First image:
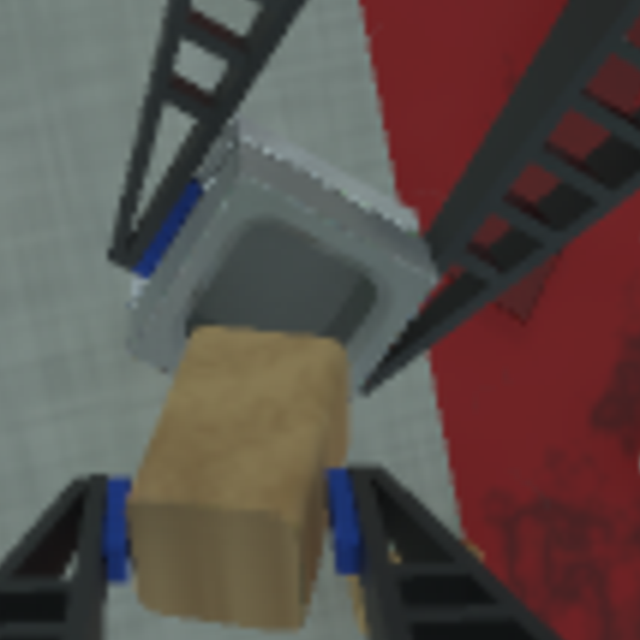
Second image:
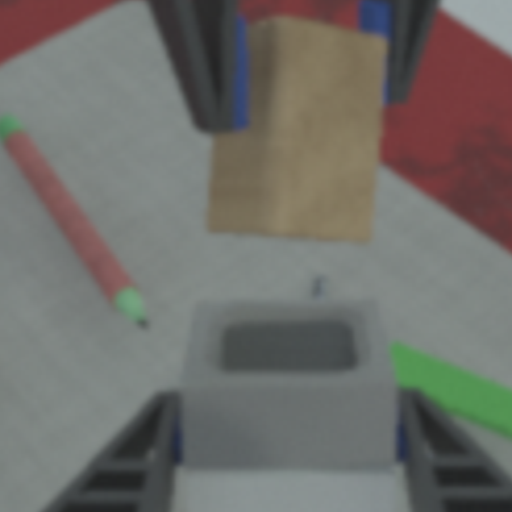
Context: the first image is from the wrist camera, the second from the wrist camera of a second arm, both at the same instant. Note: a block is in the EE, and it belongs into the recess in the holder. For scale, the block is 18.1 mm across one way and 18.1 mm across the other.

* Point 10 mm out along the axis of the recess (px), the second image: [286, 269]
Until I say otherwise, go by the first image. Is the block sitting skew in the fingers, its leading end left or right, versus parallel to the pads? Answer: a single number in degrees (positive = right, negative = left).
15
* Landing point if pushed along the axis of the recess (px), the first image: [265, 338]
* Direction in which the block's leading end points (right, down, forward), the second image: [-0.07, 1.00, 0.04]
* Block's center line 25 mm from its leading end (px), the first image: [221, 549]
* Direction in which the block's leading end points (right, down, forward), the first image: [0.24, -0.62, 0.75]
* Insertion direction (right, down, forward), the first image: [0.00, -0.42, 0.91]
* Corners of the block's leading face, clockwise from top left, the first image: [192, 324], [345, 339], [346, 452], [203, 435]
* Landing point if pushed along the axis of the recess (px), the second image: [288, 327]
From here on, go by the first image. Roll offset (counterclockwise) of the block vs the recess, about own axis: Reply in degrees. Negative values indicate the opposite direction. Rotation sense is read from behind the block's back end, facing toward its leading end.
33
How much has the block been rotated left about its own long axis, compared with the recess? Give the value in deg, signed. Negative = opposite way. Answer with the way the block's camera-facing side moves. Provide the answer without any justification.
33
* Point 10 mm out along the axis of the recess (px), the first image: [285, 354]
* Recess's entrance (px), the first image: [281, 318]
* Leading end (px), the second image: [287, 237]
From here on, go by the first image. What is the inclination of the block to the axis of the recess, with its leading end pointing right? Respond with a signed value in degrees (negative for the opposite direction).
16
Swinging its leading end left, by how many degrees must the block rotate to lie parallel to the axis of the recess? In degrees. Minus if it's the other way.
16
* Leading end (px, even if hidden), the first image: [271, 389]
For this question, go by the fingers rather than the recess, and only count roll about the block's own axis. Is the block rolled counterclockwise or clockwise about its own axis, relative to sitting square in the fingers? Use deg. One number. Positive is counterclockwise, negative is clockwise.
2
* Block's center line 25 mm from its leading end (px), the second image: [300, 55]
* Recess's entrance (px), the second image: [287, 336]
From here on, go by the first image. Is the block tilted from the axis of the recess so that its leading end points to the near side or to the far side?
Near side
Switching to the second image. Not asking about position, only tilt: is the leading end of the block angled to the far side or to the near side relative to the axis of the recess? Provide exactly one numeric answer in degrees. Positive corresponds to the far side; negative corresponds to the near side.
-20
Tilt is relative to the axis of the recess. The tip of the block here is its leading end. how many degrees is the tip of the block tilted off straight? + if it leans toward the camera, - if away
+20°
